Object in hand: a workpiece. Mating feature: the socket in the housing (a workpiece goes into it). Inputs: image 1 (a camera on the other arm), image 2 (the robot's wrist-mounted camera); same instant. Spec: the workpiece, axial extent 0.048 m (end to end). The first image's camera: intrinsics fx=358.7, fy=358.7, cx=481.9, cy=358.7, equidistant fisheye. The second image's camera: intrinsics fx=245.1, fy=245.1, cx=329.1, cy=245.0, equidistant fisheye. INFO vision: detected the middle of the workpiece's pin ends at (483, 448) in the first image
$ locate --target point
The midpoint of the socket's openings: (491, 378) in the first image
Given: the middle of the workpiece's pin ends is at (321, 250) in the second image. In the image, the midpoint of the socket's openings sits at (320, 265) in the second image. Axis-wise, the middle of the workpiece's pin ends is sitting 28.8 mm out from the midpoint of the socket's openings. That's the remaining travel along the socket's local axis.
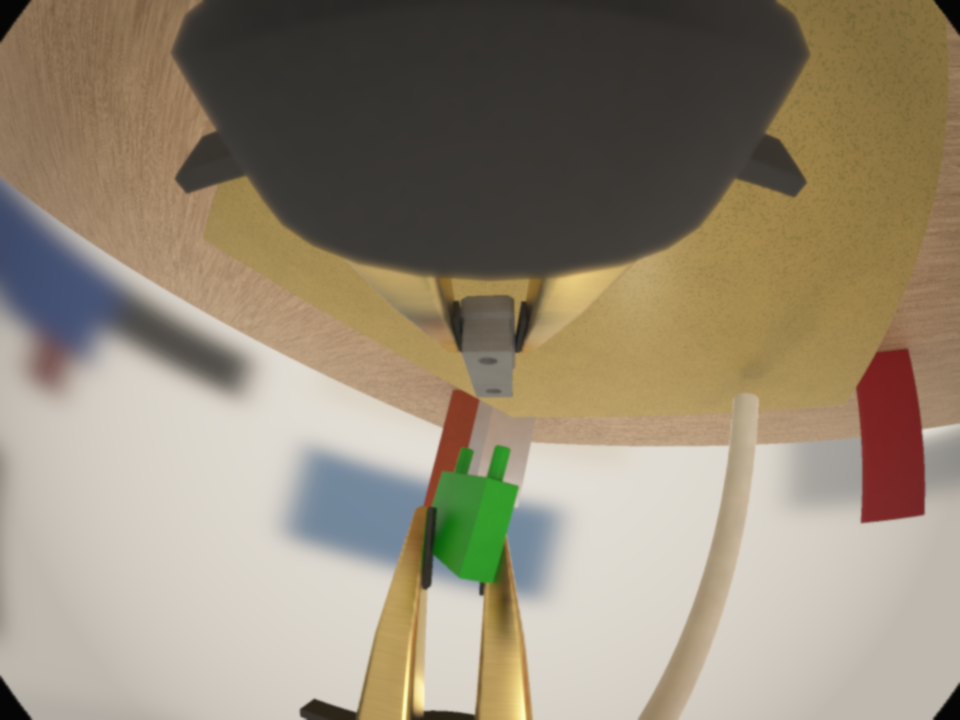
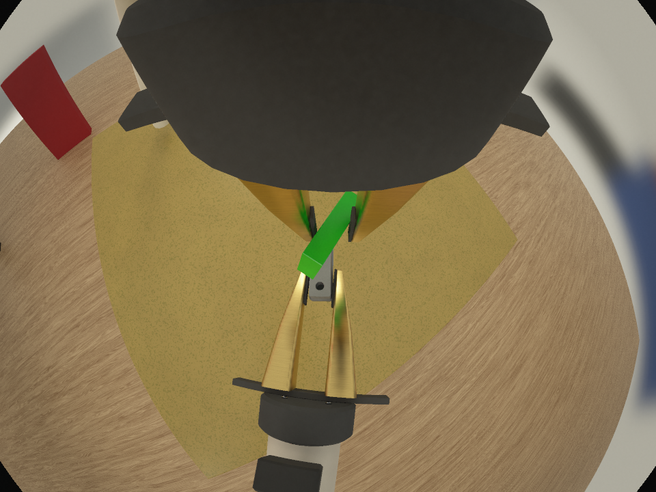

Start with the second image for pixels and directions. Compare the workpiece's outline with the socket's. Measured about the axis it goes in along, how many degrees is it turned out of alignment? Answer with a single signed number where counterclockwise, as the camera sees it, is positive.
-29.9 degrees
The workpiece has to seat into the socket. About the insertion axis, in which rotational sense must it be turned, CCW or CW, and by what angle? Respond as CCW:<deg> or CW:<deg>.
CCW:29.9
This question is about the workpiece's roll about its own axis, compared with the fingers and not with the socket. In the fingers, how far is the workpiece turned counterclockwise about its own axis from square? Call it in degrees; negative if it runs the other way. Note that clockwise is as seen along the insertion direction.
-29.9
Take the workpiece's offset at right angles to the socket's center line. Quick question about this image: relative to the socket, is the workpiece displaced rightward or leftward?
It's displaced rightward.
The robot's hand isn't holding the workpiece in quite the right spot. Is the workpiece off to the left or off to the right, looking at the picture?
It's off to the right.
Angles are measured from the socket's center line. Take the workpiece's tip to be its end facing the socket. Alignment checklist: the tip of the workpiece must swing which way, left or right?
right
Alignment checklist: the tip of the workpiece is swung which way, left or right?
left
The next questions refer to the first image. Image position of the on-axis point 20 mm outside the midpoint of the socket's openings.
(490, 425)
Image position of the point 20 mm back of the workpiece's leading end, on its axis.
(470, 495)
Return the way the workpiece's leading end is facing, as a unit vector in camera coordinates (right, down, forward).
[0.26, -0.89, 0.37]
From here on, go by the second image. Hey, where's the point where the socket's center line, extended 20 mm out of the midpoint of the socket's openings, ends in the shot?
(318, 259)
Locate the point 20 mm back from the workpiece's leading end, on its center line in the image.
(326, 241)
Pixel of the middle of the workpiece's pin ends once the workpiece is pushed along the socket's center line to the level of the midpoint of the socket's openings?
(323, 261)
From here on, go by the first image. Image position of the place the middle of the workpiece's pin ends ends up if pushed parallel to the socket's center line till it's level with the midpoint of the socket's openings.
(485, 381)
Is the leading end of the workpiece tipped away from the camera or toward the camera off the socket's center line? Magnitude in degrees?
1.4 degrees toward
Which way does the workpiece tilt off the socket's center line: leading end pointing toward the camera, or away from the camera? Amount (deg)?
1.4 degrees toward
